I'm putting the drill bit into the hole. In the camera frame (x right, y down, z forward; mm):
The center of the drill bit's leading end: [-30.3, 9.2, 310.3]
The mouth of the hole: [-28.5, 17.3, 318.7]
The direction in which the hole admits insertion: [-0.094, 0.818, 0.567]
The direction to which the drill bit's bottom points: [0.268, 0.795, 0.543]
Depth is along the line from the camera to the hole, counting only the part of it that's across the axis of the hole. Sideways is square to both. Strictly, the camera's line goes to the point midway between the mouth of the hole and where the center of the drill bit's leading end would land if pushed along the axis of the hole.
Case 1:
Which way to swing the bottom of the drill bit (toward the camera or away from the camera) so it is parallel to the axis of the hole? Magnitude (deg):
Away, 1.4°

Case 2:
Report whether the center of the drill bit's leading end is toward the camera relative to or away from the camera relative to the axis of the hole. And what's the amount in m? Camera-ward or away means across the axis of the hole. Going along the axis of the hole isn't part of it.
Toward, 0.0021 m

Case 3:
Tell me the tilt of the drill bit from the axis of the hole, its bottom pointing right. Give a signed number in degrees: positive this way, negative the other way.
21.0

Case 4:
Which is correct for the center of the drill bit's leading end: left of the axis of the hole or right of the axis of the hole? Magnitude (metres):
Left, 0.0030 m
